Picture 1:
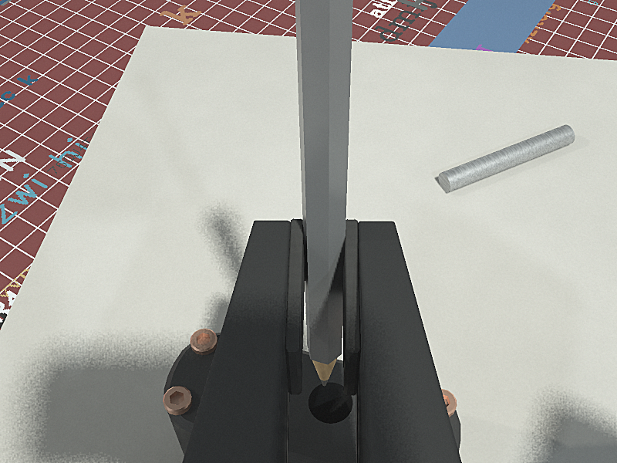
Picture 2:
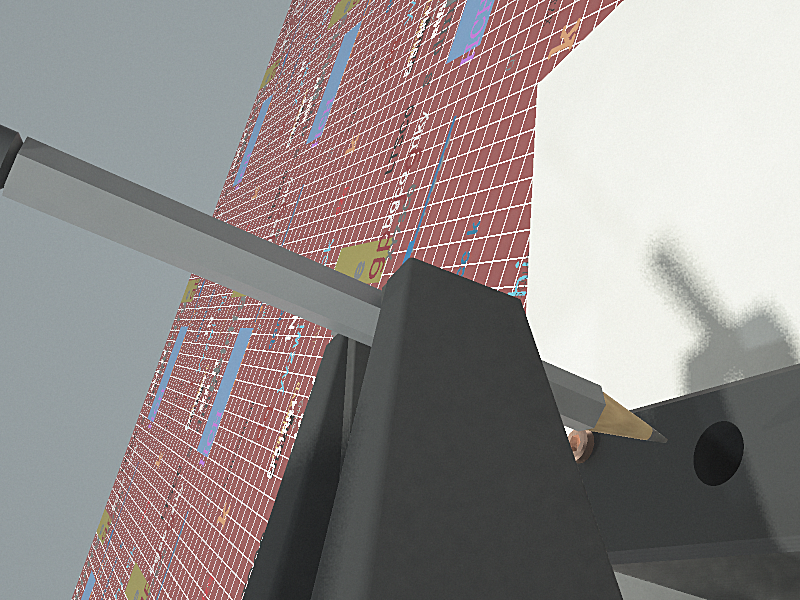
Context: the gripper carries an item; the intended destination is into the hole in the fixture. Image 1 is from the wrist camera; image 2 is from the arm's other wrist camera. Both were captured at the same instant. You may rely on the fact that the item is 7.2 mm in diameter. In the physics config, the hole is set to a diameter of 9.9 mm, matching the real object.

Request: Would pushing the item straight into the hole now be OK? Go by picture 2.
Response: No. Move the item 1.0 mm up in the image and 0.9 mm closer to the camera. Then push it straight in.
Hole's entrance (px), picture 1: [330, 402]
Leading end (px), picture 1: [324, 384]
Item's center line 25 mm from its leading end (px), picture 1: [324, 317]
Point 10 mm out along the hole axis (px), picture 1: [330, 381]
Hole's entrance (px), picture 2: [717, 453]
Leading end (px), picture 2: [665, 440]
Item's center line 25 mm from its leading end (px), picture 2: [525, 381]
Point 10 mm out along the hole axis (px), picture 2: [666, 433]
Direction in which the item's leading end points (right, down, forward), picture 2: [0.86, 0.37, 0.34]
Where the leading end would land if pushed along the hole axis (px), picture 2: [711, 458]
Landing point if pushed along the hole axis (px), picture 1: [324, 403]
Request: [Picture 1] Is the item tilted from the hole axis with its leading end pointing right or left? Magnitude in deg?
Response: 0°
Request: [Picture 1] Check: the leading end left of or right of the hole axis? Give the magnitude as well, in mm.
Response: 1.4 mm left
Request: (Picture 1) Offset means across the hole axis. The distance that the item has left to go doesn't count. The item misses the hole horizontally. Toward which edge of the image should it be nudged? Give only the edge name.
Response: right
